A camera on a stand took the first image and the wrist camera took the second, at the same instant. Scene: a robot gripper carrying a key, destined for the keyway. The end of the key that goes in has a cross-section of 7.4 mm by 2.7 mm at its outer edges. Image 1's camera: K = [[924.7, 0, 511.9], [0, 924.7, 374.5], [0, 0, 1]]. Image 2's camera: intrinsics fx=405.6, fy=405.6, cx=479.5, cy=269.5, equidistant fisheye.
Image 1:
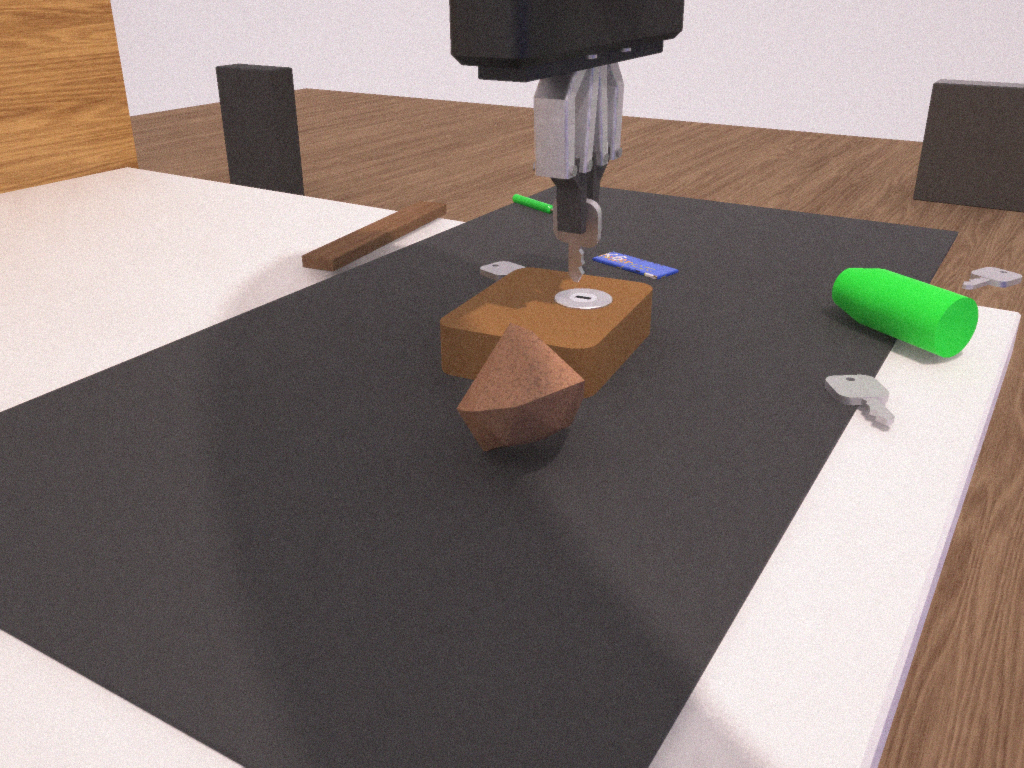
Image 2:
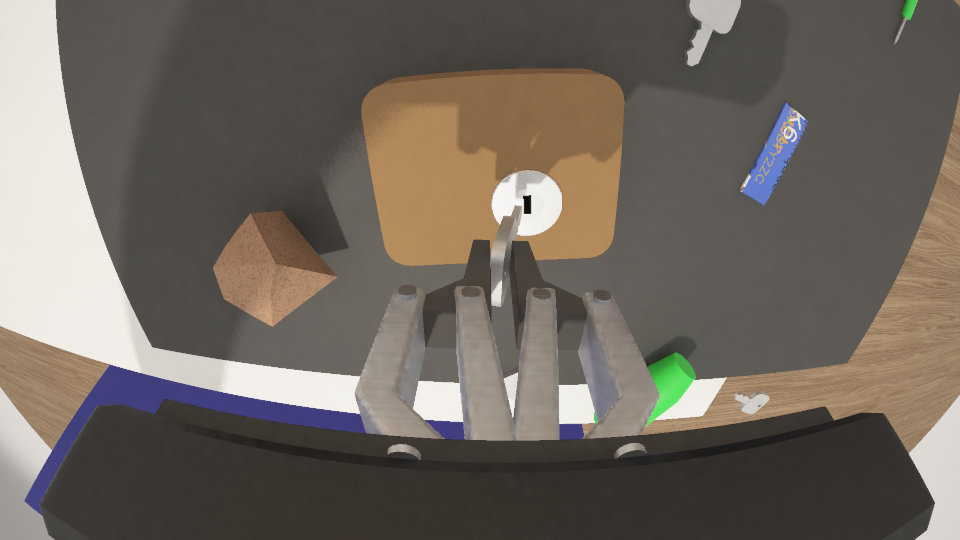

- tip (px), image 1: (576, 280)
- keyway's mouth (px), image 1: (583, 297)
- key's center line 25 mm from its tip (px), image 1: (576, 234)
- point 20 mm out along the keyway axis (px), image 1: (584, 258)
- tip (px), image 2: (518, 210)
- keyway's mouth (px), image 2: (527, 204)
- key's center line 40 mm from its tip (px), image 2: (498, 276)
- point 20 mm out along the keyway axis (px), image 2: (532, 227)
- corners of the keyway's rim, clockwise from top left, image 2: (523, 195), (531, 195), (531, 213), (523, 214)
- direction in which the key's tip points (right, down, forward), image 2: [0.23, -0.59, 0.77]
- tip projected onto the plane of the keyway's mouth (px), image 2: (517, 200)
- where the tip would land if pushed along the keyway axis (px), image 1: (576, 299)
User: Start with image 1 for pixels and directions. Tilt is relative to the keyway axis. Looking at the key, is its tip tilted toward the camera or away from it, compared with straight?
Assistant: away
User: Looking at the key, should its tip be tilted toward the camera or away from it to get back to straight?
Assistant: toward
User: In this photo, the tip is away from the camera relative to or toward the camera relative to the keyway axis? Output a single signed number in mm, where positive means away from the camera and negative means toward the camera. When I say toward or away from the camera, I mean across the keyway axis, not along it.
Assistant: -3.1
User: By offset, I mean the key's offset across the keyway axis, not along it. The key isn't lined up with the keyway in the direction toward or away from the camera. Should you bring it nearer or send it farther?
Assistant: Farther
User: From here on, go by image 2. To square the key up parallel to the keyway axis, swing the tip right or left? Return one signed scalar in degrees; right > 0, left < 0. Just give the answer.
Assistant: -13.3
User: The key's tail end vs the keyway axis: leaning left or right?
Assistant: left
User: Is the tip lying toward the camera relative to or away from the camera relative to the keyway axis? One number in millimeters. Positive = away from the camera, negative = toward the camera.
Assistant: -2.7
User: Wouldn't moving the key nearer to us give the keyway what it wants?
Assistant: No
